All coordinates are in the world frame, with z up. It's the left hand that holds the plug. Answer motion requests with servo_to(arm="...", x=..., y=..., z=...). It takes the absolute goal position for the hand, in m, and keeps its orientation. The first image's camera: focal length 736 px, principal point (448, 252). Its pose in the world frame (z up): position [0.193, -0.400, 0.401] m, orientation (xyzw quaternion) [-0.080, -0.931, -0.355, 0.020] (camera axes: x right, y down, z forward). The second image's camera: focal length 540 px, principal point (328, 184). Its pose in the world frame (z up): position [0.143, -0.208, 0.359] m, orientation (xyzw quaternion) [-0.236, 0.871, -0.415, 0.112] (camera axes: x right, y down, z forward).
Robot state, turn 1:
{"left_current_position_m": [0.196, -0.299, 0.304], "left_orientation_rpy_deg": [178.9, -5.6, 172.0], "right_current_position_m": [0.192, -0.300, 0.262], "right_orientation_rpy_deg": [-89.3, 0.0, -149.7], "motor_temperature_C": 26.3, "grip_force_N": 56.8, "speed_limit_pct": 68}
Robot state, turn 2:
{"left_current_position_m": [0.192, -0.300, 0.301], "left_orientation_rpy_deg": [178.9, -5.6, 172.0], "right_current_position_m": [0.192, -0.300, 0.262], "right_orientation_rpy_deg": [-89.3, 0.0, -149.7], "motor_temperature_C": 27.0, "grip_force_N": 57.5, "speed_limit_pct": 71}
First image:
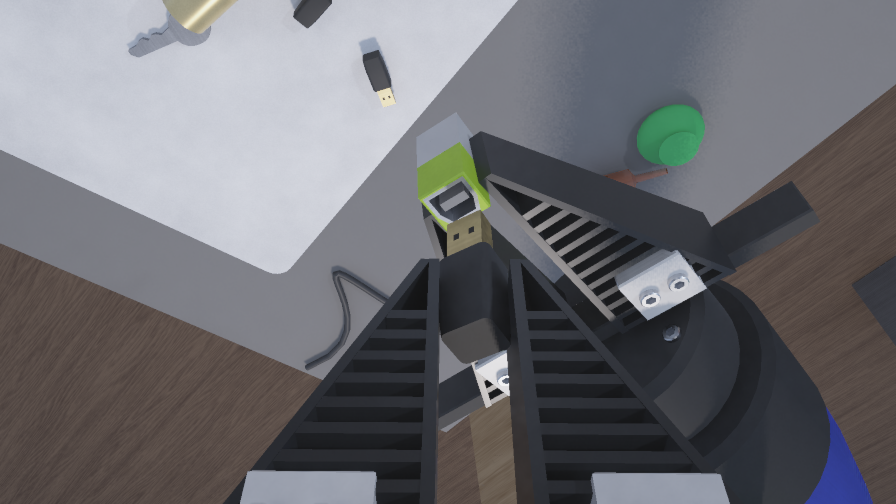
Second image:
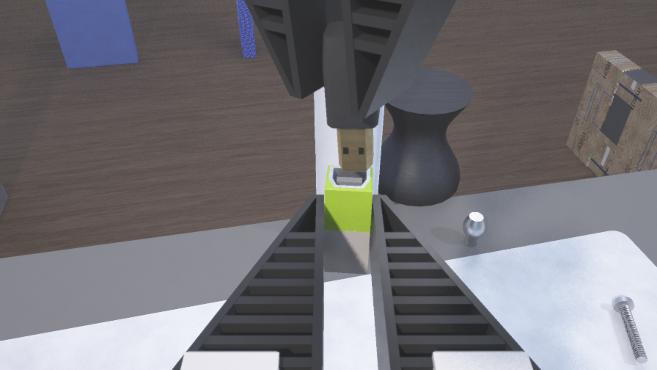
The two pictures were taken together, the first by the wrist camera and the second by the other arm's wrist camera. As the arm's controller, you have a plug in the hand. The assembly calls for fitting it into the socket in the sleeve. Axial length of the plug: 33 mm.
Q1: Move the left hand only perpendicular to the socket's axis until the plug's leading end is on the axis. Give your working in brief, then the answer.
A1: Now at [0.192, -0.300, 0.301]
Move by [0.003, -0.003, 0.000]
x: 0.192 + 0.003 = 0.195
y: -0.300 - 0.003 = -0.303
z: 0.301 + 0.000 = 0.301
Final answer: servo_to(arm="left", x=0.195, y=-0.303, z=0.301)
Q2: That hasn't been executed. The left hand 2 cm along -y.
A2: servo_to(arm="left", x=0.192, y=-0.320, z=0.301)
